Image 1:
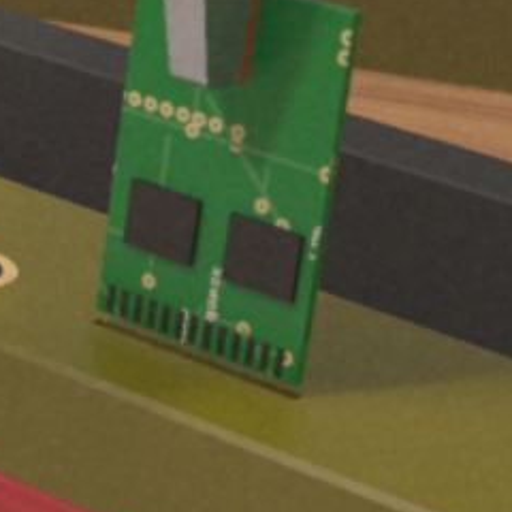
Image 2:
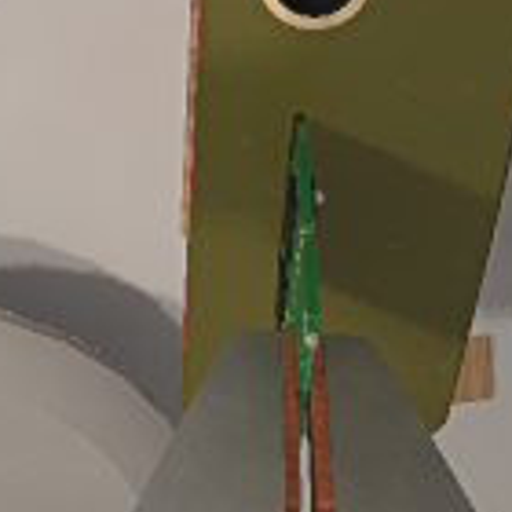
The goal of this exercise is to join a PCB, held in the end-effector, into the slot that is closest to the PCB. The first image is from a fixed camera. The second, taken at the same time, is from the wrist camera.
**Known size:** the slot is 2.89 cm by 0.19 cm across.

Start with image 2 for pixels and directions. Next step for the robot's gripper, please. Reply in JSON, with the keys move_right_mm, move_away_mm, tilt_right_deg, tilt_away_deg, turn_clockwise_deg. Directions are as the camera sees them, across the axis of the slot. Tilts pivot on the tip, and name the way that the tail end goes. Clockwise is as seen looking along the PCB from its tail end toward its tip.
{"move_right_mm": 0.0, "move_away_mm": 0.0, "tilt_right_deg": 0, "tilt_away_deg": 0, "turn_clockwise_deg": 0}
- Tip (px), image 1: (196, 346)
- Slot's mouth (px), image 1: (194, 357)
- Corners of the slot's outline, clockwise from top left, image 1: (92, 321), (101, 318), (302, 395), (293, 399)
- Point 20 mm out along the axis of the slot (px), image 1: (217, 199)
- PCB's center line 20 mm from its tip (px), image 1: (219, 187)
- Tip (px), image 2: (292, 200)
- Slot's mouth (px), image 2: (292, 195)
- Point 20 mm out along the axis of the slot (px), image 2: (296, 273)
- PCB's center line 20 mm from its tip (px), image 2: (296, 281)
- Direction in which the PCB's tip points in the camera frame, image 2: [0.05, -0.63, 0.78]
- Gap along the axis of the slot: 2 mm
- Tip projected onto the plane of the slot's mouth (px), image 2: (292, 195)
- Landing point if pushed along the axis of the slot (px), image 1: (194, 357)
